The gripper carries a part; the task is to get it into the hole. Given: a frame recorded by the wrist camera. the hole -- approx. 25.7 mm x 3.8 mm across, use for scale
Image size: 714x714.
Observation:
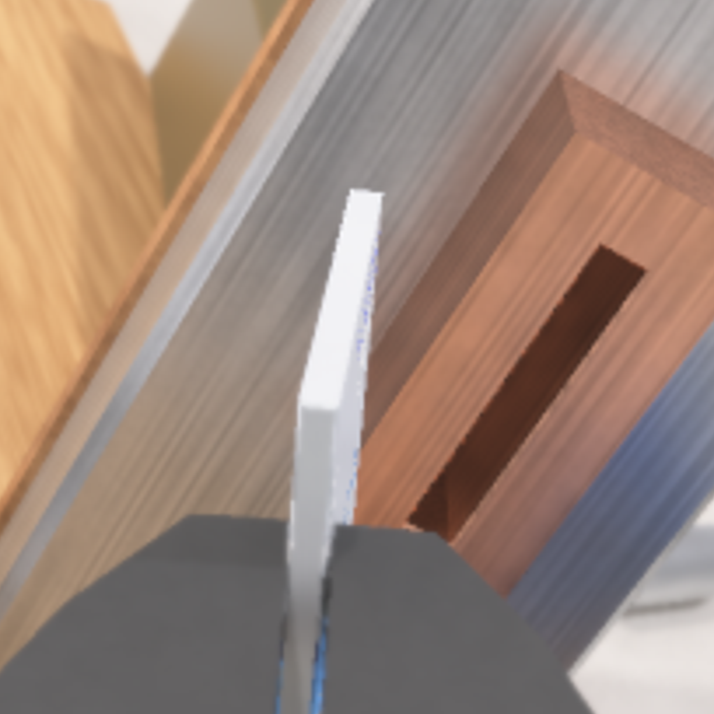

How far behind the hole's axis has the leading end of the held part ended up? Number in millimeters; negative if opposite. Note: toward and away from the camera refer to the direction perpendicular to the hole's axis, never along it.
-6.1
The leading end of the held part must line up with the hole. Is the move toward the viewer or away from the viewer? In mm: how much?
6.1 mm away
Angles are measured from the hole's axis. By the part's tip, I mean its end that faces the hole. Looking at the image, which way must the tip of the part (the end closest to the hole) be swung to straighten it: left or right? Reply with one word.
left
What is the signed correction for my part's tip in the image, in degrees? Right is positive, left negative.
-4.7°
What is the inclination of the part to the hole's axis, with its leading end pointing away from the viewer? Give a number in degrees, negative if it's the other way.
3.6
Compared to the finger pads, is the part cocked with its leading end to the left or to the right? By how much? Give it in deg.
3.6 degrees right
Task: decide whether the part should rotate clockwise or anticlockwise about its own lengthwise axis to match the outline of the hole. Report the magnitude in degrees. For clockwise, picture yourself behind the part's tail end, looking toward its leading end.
25.7 degrees clockwise
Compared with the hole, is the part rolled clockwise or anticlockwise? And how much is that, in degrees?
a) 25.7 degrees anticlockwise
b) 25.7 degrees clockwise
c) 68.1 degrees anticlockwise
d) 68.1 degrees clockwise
a
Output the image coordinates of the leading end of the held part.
[352, 356]
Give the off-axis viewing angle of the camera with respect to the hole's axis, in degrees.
29.6
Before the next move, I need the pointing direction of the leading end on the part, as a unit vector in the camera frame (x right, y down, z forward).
[0.05, -0.47, 0.88]
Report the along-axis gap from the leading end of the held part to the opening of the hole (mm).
2.4
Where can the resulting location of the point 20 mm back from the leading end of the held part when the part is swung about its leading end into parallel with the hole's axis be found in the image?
[353, 512]
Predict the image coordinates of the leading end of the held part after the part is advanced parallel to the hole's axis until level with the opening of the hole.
[352, 339]
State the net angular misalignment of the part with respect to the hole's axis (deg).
5.9
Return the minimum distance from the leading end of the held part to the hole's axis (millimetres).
13.1
